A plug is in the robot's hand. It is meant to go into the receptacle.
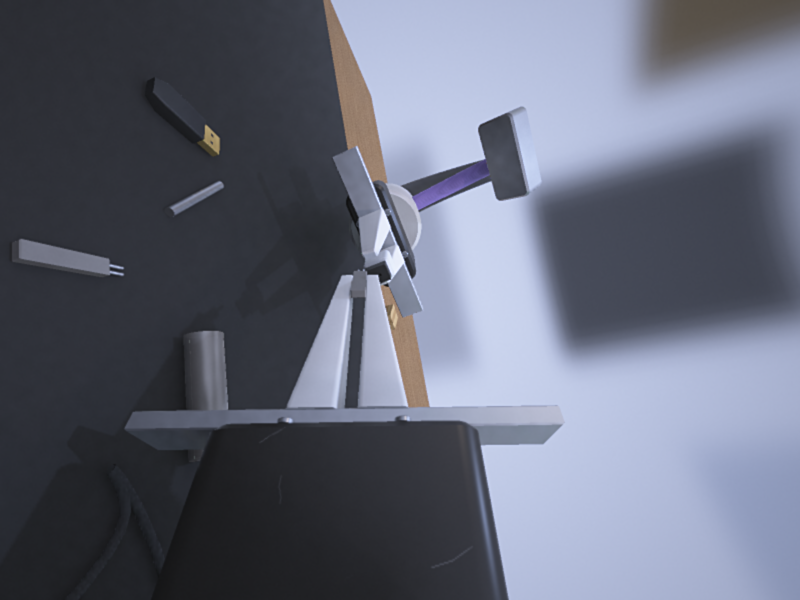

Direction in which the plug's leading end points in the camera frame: [-0.05, -0.42, 0.91]

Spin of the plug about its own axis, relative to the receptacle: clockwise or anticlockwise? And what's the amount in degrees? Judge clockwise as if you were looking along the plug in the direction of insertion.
Can't tell exactly from this view: somewhere between 38° clockwise and 2° clockwise. A closer look or another angle would help.
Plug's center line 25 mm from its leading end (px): [358, 289]

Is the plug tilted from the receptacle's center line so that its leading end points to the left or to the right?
Left
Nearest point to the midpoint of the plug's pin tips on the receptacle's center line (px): [376, 281]
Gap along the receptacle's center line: 8.0 mm
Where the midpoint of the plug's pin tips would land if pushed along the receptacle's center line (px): [362, 265]

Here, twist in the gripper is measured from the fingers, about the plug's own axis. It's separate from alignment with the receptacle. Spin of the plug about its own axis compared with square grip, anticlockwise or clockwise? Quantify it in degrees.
Can't tell exactly from this view: somewhere between 27° clockwise and 10° anticlockwise. A closer look or another angle would help.
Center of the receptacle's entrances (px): [377, 275]

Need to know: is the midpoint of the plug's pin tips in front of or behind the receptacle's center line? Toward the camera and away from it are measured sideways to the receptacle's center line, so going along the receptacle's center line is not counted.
In front
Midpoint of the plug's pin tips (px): [361, 270]
